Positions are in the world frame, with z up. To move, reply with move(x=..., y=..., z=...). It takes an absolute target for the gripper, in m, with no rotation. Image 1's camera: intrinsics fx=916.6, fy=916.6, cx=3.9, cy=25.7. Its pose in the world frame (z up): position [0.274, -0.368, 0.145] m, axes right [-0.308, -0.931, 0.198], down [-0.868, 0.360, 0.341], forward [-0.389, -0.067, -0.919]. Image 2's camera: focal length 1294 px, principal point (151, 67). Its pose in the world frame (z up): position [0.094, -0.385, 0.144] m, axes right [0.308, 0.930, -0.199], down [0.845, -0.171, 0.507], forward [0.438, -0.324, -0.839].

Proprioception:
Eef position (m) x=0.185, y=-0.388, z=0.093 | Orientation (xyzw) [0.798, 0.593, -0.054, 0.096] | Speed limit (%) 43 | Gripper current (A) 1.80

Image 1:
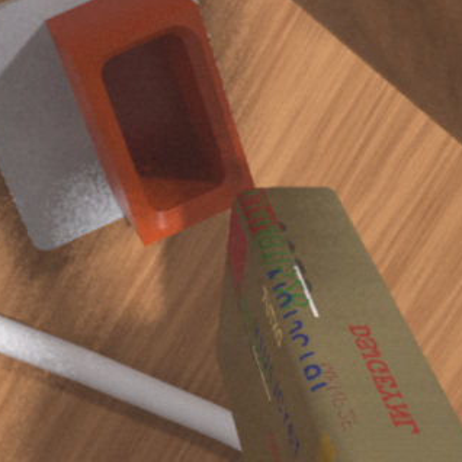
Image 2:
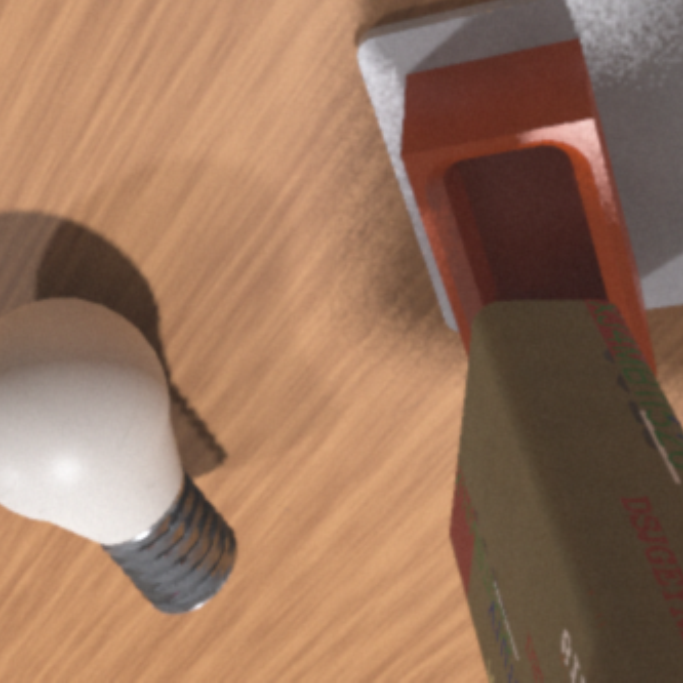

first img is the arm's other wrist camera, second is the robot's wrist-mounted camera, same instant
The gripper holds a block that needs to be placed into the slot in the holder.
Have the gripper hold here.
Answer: move(x=0.185, y=-0.388, z=0.093)
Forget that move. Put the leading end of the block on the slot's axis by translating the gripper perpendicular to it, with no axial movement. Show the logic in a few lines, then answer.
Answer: Now at x=0.185, y=-0.388, z=0.093
Move by x=0.007, y=0.001, z=0.000
x: 0.185 + 0.007 = 0.192
y: -0.388 + 0.001 = -0.387
z: 0.093 + 0.000 = 0.093
Final answer: move(x=0.192, y=-0.387, z=0.093)
